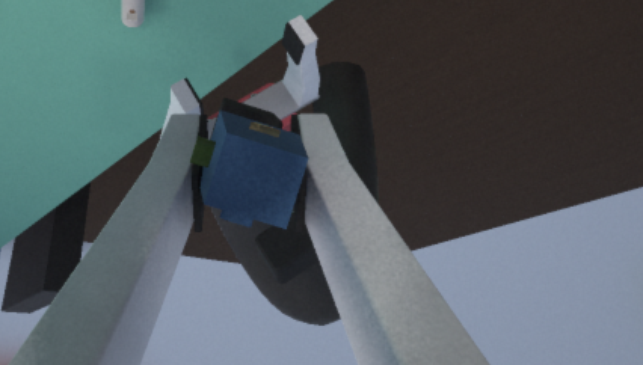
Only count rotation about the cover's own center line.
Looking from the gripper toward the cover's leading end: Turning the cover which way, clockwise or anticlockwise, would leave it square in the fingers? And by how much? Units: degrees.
18° anticlockwise
